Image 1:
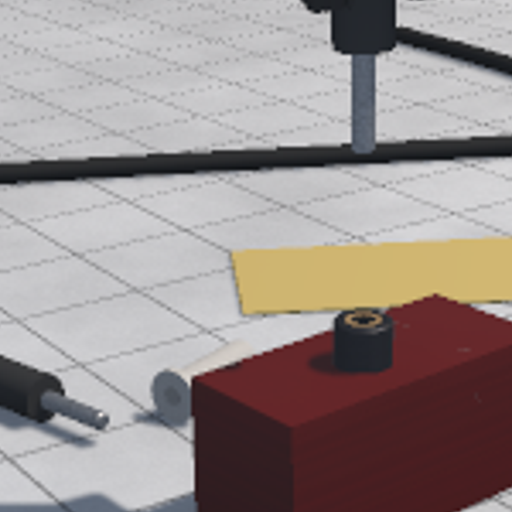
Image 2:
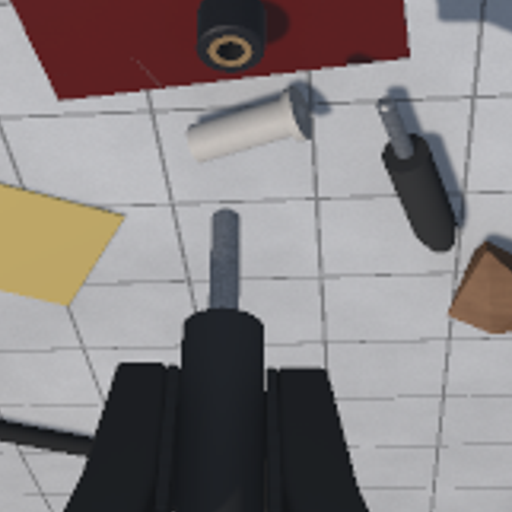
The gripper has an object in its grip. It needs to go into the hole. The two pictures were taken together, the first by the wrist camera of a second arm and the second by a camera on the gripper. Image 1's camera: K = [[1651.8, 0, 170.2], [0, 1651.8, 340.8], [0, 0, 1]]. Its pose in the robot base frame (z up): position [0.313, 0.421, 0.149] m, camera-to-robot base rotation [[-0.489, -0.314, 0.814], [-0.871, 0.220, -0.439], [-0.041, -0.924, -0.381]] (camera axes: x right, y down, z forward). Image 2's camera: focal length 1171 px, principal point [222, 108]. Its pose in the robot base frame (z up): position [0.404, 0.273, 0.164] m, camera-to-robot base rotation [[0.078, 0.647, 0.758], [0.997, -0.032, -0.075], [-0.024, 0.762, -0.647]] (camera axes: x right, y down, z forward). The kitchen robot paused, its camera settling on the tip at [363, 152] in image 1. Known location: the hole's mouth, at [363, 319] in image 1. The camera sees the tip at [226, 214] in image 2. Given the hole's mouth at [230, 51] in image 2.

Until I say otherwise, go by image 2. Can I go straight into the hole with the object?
Yes. It's lined up and straight, so push it straight in.
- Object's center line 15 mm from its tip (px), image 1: [363, 65]
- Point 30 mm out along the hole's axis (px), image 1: [363, 157]
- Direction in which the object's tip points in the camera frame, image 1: [0.04, 0.92, 0.38]
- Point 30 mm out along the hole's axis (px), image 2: [226, 208]
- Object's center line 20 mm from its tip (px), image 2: [222, 342]
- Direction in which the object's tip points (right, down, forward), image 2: [0.02, -0.76, 0.65]
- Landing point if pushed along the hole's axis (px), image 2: [230, 51]
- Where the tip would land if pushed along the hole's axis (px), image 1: [362, 319]
